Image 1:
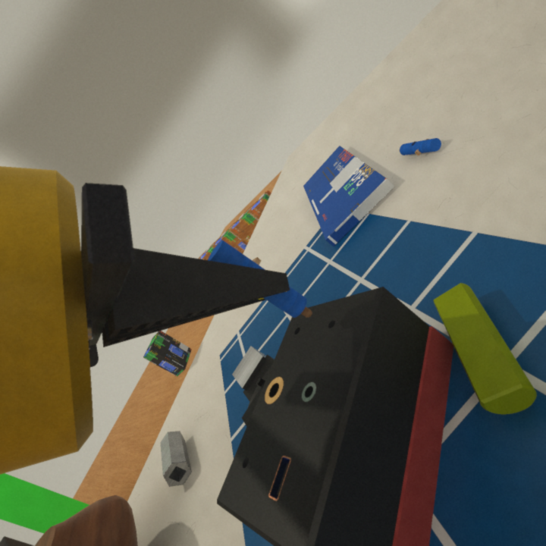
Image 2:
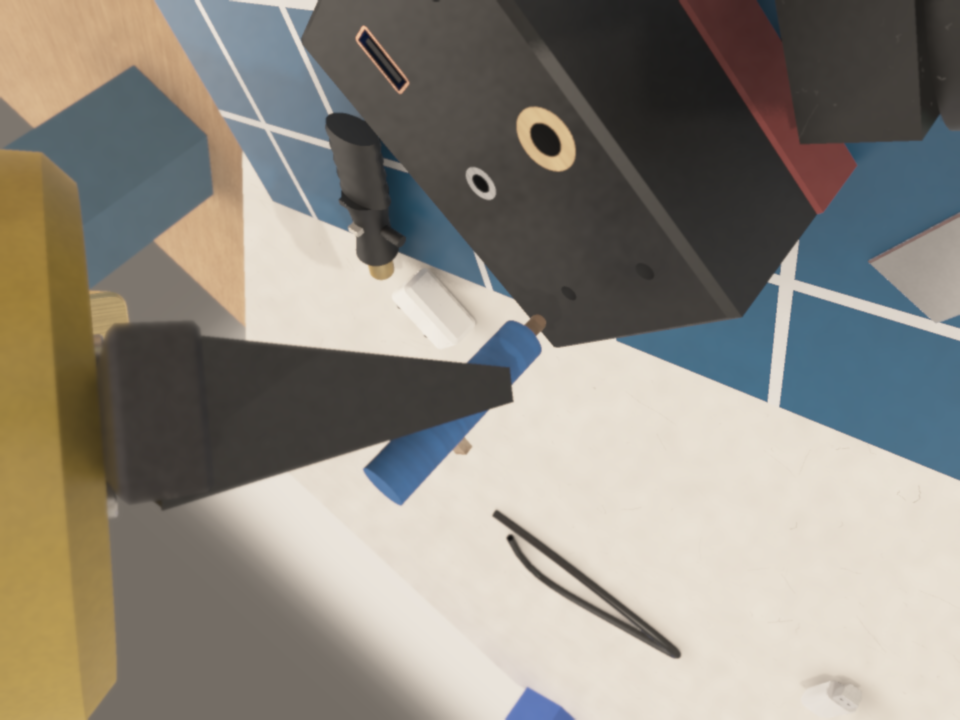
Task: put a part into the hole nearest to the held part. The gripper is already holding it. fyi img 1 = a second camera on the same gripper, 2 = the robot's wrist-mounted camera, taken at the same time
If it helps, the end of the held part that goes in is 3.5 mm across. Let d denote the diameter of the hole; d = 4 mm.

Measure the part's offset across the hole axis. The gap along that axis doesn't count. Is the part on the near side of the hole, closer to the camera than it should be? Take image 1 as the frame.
No
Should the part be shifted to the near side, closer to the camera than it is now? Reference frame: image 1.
Yes
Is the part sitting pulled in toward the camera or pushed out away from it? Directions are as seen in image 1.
Pushed out away from the camera, 1.0 mm.
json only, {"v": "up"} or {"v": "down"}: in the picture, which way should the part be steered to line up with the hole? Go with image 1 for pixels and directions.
{"v": "up"}
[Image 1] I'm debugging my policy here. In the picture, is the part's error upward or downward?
Downward
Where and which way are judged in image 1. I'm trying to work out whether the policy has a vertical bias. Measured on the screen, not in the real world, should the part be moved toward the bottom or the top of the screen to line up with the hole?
Top
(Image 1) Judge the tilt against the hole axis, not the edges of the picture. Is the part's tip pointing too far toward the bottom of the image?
No
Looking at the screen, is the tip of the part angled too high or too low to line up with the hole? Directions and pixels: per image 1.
Too high
